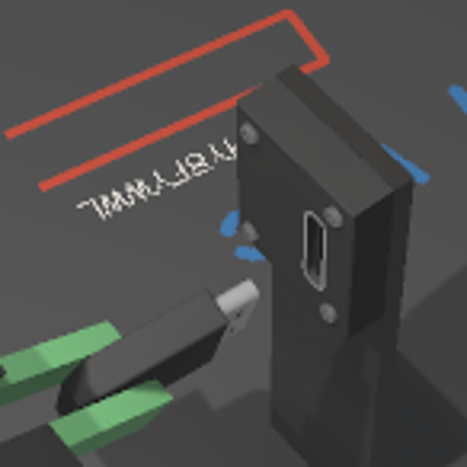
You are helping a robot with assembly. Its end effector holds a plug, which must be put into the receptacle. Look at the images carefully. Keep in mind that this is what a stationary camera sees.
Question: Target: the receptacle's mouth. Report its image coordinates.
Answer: [314, 251]

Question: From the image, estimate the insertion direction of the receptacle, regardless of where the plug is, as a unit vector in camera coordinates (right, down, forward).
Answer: [0.77, -0.50, 0.40]

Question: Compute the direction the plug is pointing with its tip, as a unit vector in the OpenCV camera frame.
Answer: [0.82, -0.45, 0.36]

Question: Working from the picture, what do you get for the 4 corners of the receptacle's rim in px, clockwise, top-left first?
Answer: [308, 210], [324, 226], [321, 290], [305, 274]

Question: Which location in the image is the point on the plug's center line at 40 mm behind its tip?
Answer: [86, 396]

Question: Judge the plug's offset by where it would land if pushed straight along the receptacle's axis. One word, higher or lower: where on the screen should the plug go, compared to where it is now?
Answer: higher

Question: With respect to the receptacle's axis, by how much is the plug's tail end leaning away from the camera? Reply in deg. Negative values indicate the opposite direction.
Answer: 2

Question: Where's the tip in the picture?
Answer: [246, 303]

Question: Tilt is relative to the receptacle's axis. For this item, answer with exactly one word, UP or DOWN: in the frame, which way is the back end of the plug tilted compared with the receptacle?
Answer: UP

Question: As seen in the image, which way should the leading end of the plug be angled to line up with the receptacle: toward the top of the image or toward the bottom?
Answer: top

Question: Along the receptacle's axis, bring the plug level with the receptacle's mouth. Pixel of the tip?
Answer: [318, 255]

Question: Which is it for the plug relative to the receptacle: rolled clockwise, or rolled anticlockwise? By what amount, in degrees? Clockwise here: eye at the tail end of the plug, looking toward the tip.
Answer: clockwise, 17 degrees
